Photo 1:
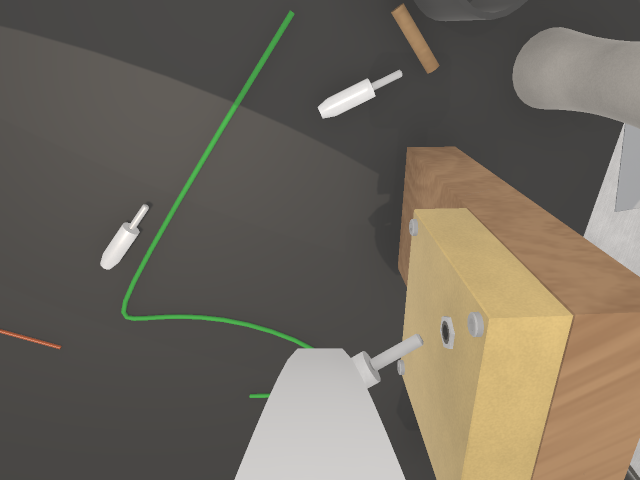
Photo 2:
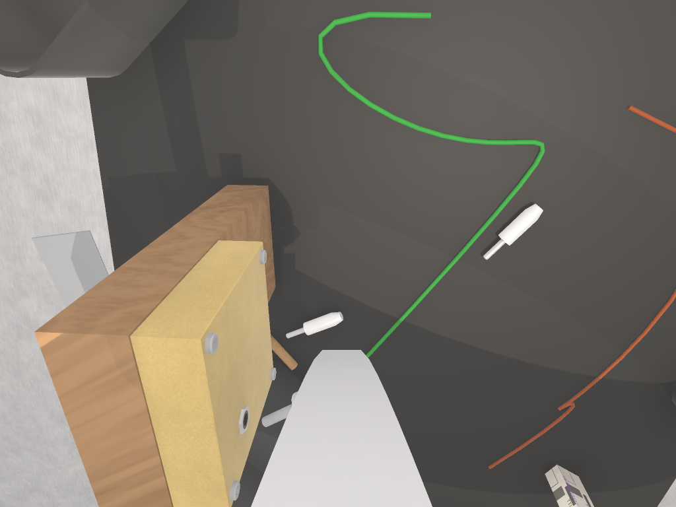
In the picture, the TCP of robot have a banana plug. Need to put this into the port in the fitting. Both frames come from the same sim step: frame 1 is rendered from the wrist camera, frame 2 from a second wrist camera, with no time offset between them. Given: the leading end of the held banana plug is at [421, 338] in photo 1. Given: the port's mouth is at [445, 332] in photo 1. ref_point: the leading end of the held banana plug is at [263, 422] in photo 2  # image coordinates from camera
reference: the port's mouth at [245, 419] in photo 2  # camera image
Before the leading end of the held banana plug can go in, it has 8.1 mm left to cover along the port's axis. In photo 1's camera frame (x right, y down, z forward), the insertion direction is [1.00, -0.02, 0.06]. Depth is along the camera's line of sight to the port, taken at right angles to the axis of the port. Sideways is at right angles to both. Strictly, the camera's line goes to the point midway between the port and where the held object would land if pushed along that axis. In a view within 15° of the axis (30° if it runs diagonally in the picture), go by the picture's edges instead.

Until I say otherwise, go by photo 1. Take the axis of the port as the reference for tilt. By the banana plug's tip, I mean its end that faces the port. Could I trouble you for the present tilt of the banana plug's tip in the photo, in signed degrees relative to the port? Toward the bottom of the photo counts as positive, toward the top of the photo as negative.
-26.4°
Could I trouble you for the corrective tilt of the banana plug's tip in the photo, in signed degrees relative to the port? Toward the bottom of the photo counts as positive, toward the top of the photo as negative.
+26.4°
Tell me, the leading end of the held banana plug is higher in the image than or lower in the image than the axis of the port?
Lower
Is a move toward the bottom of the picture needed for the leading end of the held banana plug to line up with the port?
No
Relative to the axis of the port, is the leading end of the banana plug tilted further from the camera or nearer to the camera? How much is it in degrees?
21.0 degrees nearer
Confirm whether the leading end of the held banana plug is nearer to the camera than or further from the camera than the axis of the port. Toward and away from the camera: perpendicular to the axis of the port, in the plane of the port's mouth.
Nearer
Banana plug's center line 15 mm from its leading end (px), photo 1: [379, 361]
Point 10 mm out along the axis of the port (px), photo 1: [414, 333]
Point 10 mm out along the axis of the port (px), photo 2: [269, 420]
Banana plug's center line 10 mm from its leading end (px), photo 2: [283, 413]
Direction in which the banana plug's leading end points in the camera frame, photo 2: [-0.83, 0.48, 0.28]
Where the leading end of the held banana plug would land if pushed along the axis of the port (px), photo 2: [244, 421]
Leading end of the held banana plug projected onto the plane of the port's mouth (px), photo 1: [446, 337]
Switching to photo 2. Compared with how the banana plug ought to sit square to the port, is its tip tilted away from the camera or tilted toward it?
Away from the camera
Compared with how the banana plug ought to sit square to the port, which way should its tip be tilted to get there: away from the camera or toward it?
Toward it
